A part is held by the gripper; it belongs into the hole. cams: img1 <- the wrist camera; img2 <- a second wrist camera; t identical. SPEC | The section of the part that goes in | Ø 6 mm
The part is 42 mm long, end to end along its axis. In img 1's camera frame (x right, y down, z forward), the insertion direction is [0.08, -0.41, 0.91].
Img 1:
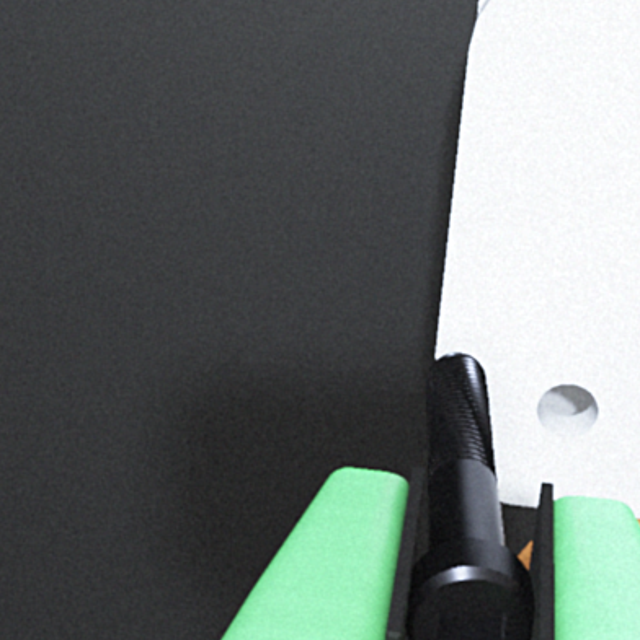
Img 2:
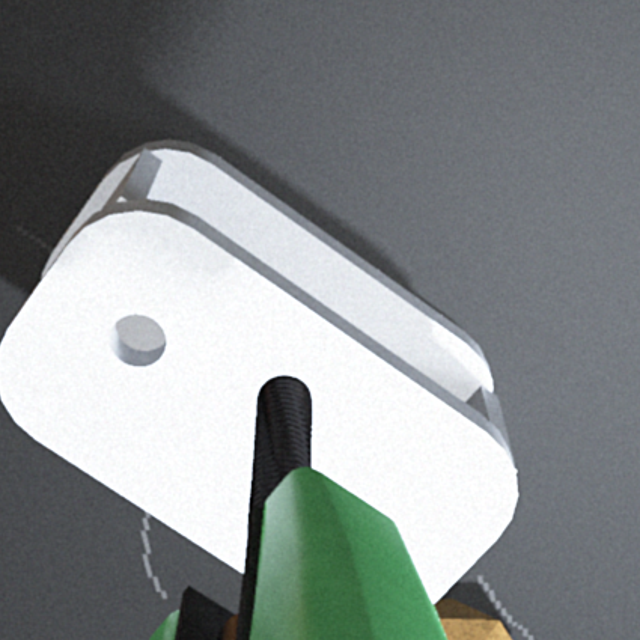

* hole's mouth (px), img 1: (567, 410)
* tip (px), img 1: (456, 378)
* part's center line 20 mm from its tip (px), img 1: (462, 475)
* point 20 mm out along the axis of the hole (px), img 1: (570, 507)
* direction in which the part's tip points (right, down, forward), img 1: [0.00, -0.35, 0.94]
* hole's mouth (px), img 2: (137, 340)
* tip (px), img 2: (284, 397)
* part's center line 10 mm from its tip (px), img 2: (282, 451)
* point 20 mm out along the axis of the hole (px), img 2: (112, 416)
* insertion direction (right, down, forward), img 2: [0.08, -0.41, 0.91]
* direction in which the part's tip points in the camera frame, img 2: [0.07, -0.50, 0.86]
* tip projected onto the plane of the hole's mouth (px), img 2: (290, 322)
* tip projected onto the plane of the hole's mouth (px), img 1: (466, 293)

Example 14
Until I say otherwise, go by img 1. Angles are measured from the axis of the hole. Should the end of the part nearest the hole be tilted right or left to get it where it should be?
right

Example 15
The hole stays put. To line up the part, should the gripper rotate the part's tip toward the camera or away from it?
Rotate the tip 4° toward the camera.

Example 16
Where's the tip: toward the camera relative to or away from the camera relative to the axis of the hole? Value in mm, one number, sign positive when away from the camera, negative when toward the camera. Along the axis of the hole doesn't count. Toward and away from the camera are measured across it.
-14.2

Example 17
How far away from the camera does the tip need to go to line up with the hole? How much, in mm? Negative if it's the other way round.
14.2

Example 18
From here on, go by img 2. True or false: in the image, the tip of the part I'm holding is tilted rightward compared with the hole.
False

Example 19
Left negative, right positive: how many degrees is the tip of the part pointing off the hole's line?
-2°
